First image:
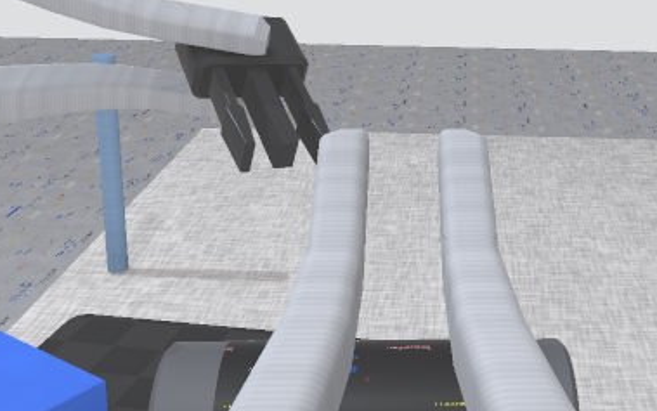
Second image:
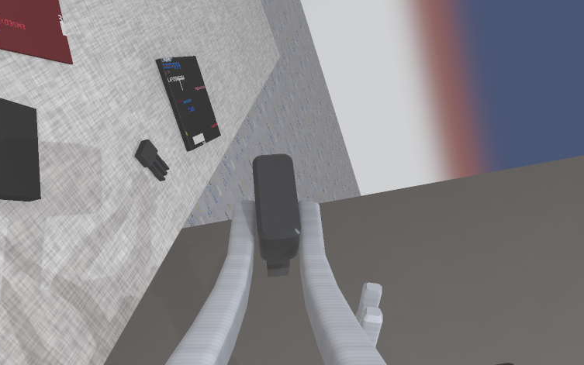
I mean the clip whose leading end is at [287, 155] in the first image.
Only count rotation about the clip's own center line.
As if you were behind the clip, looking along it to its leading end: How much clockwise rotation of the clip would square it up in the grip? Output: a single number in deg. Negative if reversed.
5
